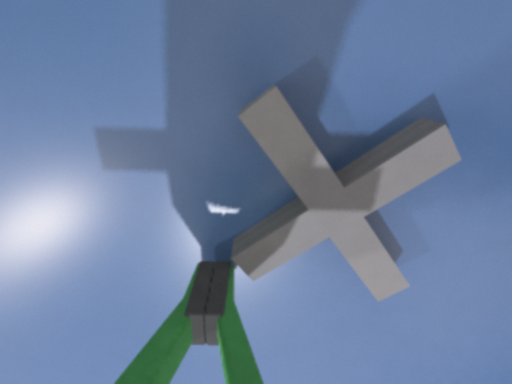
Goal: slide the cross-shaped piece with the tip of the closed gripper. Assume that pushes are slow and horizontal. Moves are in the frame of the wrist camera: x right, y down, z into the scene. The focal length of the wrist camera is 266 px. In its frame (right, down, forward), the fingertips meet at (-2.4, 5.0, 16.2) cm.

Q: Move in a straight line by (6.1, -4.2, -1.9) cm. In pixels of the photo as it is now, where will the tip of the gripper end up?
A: (324, 207)

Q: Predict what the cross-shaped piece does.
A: It slides along with almost no turn.

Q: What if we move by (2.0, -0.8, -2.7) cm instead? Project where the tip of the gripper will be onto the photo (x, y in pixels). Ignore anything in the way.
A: (248, 274)

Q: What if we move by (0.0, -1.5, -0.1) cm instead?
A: (215, 249)
